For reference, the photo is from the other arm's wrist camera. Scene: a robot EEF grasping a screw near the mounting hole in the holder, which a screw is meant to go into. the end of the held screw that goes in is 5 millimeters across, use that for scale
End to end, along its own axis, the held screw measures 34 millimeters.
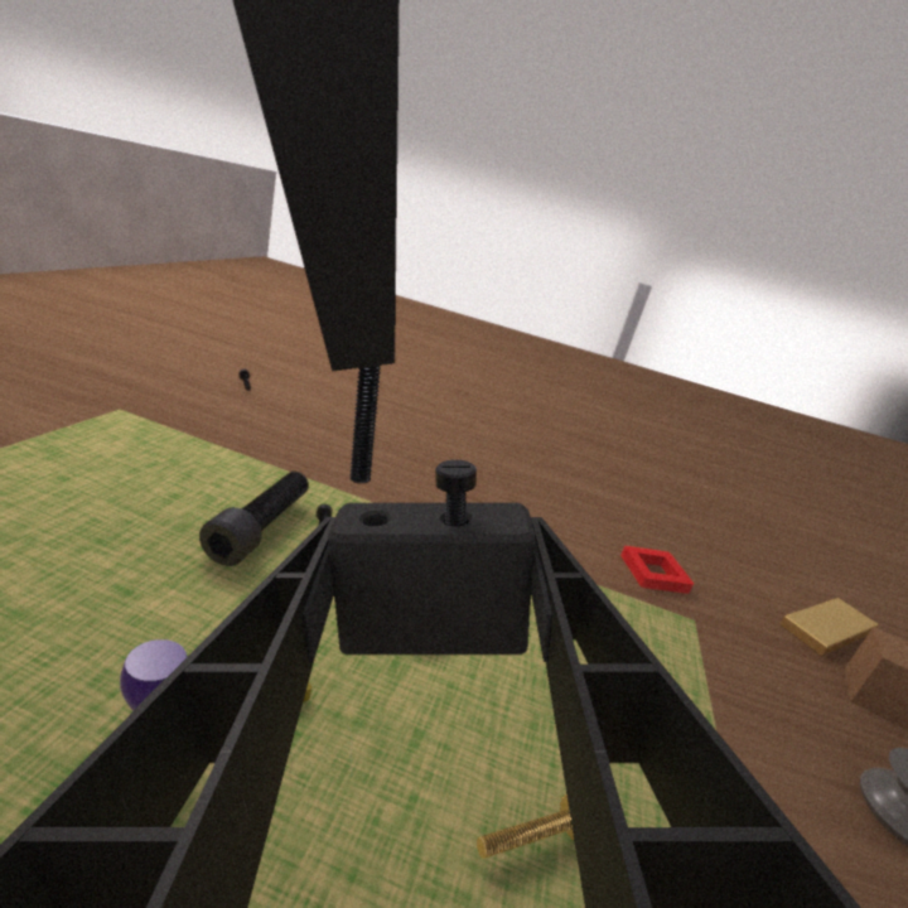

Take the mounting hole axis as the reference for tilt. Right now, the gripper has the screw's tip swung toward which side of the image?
Left

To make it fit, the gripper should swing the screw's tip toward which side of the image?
Right

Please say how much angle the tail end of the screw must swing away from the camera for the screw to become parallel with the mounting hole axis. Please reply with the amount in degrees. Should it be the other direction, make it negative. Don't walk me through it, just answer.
-1
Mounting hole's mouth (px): (375, 518)
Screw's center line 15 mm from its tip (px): (365, 417)
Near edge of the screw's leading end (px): (360, 484)
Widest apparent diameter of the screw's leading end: 21 px
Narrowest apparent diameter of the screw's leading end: 9 px
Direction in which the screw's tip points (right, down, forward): [-0.14, 0.93, 0.35]
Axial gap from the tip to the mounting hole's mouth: 10.4 mm
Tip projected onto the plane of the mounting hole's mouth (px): (363, 519)
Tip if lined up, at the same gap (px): (372, 478)
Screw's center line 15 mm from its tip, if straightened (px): (355, 418)
